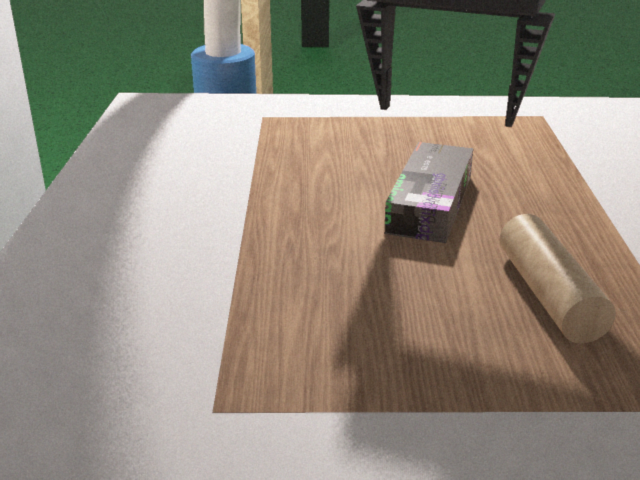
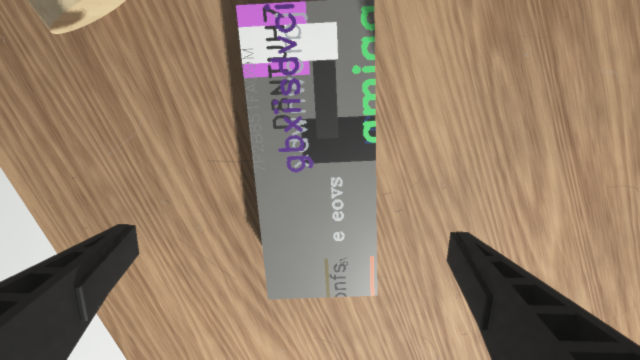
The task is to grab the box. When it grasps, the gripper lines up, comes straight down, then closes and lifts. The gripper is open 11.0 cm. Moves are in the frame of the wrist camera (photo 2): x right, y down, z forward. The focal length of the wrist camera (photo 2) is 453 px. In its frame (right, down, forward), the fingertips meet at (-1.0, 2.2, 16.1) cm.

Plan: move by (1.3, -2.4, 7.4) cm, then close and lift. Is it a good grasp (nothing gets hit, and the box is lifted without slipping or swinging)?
Yes

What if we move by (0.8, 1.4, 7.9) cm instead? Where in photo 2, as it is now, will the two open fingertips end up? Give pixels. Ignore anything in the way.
(213, 247) and (421, 251)

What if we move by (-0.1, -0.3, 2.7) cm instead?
(162, 222) and (427, 228)
